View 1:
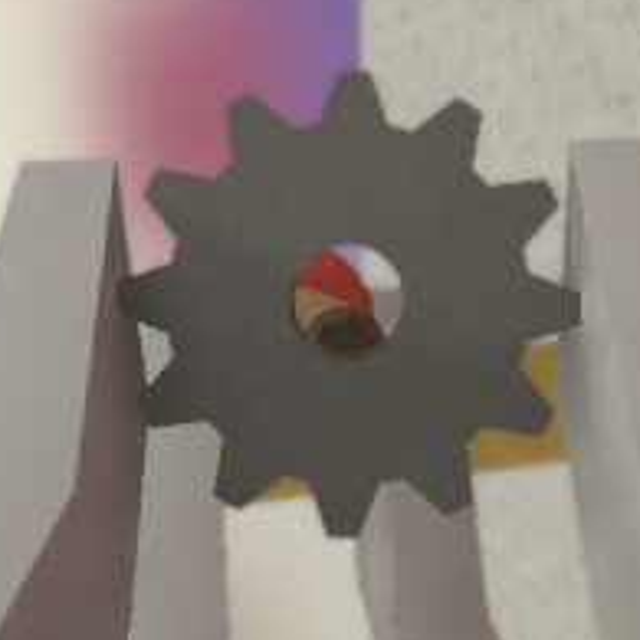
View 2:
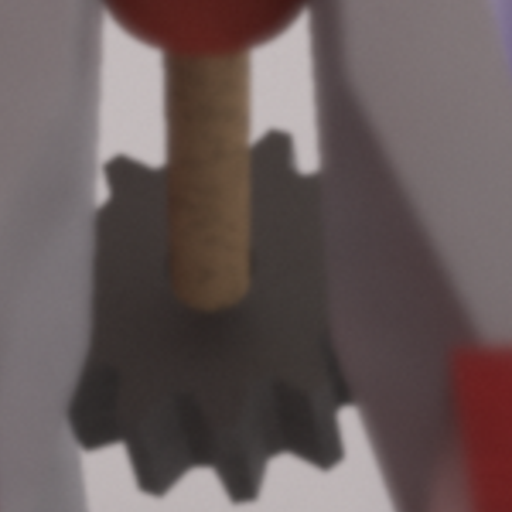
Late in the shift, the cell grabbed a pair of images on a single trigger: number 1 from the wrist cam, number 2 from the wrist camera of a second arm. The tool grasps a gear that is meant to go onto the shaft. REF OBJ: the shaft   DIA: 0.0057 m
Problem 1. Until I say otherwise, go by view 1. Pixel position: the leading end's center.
[348, 299]

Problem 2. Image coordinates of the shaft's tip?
[345, 350]

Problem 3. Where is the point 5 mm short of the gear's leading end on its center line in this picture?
[348, 301]

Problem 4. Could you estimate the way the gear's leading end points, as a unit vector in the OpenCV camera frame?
[-0.01, 0.04, 1.00]

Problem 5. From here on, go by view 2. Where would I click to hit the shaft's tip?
[209, 284]

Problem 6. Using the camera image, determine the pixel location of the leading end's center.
[208, 265]

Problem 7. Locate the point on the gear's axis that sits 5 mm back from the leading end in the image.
[218, 305]

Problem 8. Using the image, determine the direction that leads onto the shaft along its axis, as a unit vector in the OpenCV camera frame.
[-0.02, -0.79, -0.61]

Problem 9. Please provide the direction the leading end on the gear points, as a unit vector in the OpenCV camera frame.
[-0.16, -0.75, -0.64]

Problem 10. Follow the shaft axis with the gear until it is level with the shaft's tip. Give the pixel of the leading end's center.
[208, 247]

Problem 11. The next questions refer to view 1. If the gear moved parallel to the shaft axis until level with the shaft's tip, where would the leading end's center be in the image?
[343, 297]

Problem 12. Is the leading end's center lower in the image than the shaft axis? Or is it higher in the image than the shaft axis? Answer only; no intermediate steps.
Higher

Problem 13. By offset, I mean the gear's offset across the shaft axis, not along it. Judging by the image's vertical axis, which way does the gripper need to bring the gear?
Down

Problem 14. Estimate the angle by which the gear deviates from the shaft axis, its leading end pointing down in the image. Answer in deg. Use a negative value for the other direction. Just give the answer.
2

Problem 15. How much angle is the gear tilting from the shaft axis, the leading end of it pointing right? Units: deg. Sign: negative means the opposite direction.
8

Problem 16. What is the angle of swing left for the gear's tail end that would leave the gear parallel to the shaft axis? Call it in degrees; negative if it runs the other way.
-8

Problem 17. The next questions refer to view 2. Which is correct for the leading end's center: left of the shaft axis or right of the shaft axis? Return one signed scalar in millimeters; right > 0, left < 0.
0

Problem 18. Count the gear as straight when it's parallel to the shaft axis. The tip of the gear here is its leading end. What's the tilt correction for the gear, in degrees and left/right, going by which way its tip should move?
8° right
